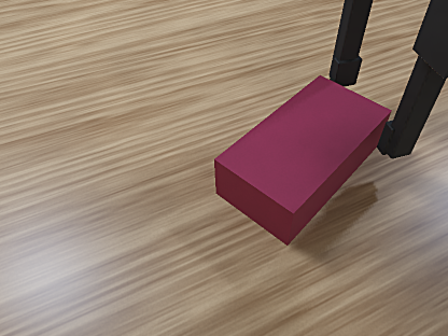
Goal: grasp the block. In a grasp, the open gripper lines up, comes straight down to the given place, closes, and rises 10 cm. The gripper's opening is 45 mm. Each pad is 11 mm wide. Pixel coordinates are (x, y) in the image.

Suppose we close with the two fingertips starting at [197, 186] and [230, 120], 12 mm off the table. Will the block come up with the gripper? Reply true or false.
false
